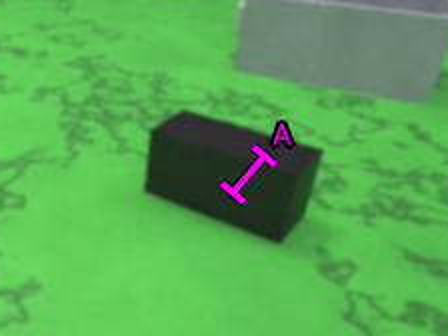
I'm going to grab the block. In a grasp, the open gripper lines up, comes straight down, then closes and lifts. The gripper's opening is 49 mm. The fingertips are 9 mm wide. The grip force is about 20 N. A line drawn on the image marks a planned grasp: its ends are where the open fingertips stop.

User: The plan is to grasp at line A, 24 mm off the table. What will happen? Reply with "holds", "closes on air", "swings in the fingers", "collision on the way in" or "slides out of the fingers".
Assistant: holds
